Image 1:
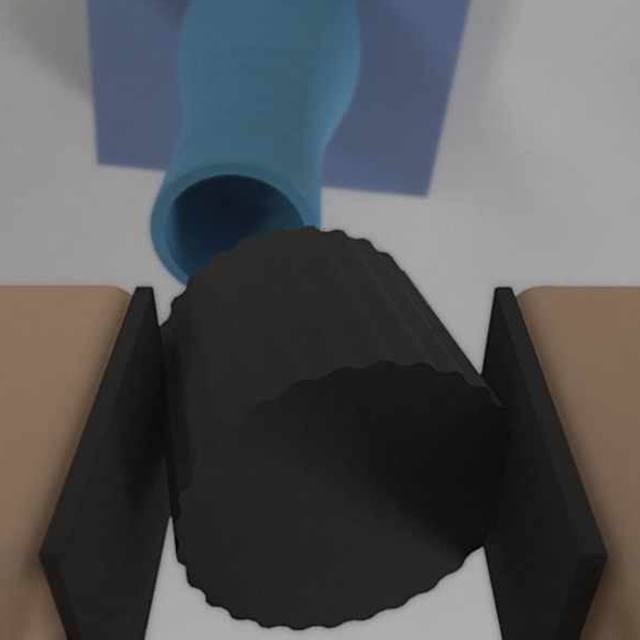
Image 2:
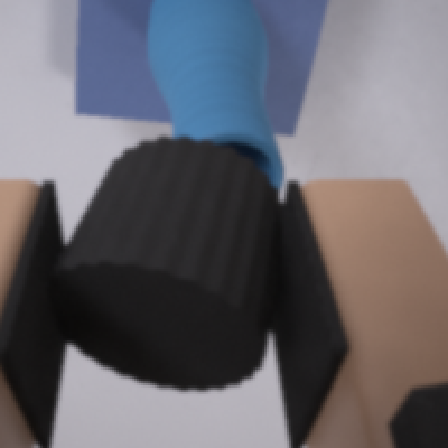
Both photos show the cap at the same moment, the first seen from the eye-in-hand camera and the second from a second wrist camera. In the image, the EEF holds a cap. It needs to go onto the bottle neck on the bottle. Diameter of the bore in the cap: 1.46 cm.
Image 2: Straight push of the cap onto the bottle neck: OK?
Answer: Not yet. Swing the cap's back end 15 degrees right and 3 degrees towards the camera, pivoting on its leading end. Shift the cap 4.4 mm right and 3.7 mm away from the camera. Then push it straight on.

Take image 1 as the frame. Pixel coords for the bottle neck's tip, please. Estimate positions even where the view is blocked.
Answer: [235, 237]

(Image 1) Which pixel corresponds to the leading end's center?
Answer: [293, 348]

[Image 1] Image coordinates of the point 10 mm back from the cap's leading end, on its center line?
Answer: [331, 445]

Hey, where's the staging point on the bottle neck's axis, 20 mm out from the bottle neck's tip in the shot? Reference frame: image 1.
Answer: [198, 430]

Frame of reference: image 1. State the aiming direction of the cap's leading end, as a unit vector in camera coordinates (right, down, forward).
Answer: [-0.26, -0.45, 0.85]

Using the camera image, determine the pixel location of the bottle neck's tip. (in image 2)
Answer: [229, 180]

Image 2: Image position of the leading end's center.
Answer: [192, 212]

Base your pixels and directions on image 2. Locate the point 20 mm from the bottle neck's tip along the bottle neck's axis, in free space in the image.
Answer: [248, 313]

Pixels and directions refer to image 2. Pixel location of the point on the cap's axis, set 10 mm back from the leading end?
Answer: [165, 291]

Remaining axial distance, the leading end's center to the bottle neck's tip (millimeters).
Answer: 9.6 mm

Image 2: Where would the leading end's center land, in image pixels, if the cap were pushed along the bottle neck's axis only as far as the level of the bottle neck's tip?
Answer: [189, 159]

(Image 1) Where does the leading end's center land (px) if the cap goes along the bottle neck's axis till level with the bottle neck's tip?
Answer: [297, 269]

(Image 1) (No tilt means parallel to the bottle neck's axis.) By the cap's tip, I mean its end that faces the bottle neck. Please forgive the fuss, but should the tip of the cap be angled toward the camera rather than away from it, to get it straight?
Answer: Yes

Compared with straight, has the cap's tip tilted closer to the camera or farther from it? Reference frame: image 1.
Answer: Farther from the camera.
